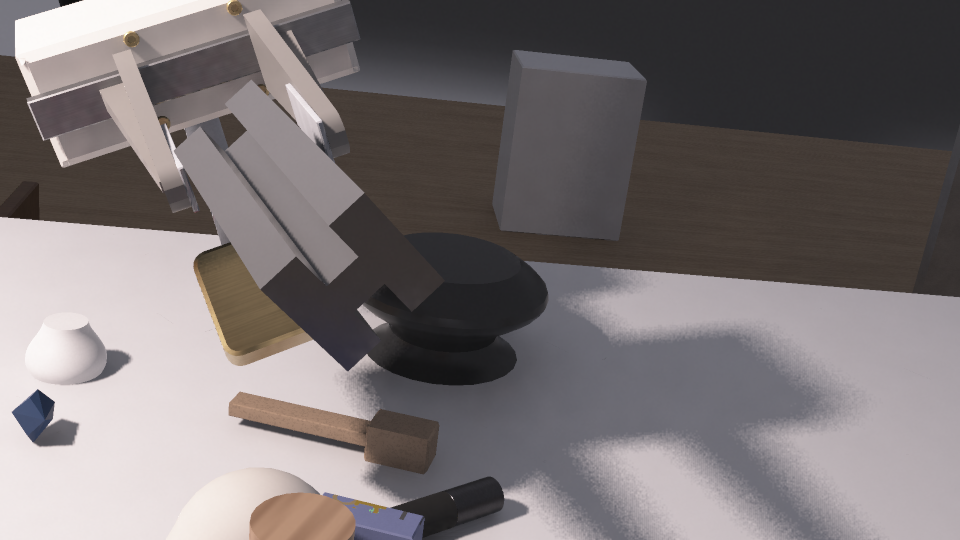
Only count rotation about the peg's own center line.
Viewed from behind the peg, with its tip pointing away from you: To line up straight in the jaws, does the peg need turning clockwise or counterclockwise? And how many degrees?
counterclockwise, 24°

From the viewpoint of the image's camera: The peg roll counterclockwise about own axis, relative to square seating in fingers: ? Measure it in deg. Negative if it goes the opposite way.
24

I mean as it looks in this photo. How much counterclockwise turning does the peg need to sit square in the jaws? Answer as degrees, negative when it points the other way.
-24

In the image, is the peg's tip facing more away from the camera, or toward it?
toward
